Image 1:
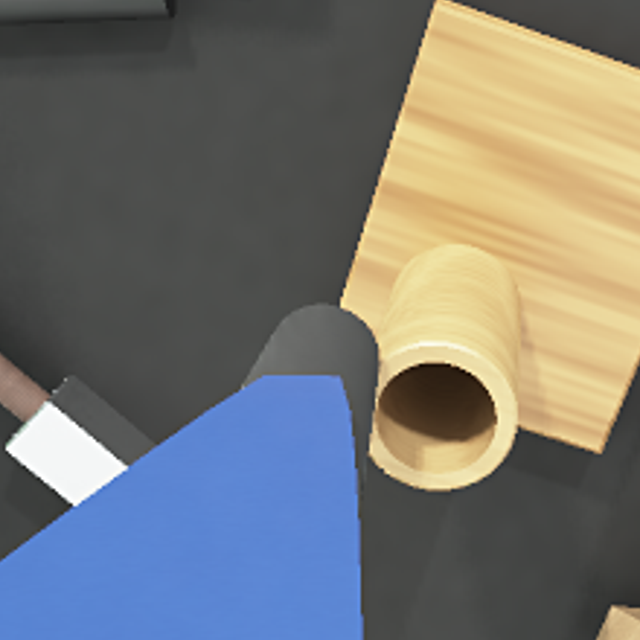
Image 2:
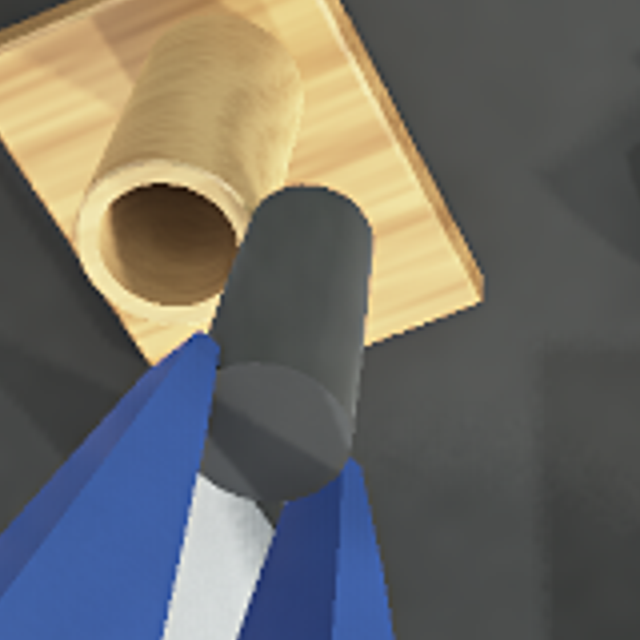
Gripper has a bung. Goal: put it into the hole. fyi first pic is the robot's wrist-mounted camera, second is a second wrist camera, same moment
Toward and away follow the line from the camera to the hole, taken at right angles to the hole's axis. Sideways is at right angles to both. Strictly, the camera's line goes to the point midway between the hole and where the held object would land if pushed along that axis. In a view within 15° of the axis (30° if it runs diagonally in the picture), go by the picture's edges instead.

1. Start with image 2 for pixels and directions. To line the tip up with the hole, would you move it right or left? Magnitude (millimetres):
13.7 mm left

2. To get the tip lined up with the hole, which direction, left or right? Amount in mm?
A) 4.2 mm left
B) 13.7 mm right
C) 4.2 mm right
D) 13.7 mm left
D

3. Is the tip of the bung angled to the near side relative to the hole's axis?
Yes

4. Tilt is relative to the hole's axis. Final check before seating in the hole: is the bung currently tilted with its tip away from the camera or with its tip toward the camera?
It is tilted with its tip 2° toward the camera.

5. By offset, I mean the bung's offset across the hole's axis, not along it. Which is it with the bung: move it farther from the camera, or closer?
Move it farther from the camera, 7.0 mm.

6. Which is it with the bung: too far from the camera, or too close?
Too close to the camera, 7.0 mm.
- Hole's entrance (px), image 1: (436, 419)
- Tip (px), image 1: (324, 357)
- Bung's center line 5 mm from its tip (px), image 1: (319, 372)
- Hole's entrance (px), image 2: (168, 246)
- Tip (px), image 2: (311, 239)
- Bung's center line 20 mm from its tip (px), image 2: (286, 343)
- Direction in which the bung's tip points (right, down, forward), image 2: [-0.02, -0.59, 0.81]
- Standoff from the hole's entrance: 2.5 mm
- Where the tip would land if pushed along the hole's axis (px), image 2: (313, 228)
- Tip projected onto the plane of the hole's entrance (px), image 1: (327, 349)

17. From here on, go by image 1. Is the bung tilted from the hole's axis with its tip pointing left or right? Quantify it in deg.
2 degrees left
